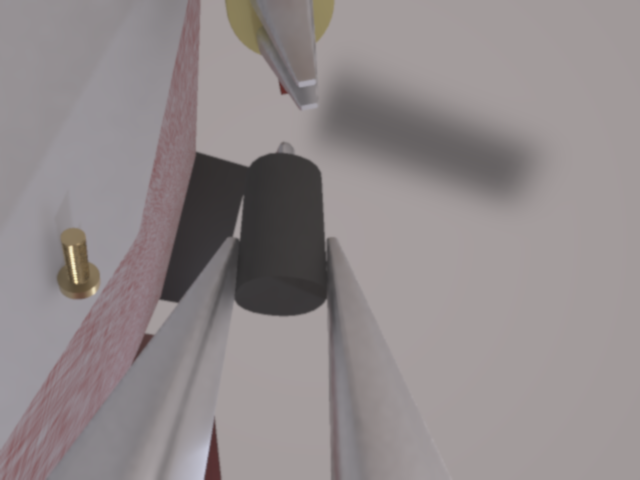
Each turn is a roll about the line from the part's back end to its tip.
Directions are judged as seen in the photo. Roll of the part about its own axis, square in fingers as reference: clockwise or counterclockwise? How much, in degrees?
Clockwise, 22°
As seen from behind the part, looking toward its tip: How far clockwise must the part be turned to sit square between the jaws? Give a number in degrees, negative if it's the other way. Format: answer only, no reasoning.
-22
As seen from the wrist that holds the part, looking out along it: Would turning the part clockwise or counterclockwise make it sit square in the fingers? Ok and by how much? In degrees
Counterclockwise, 22°
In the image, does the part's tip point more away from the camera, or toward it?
Away
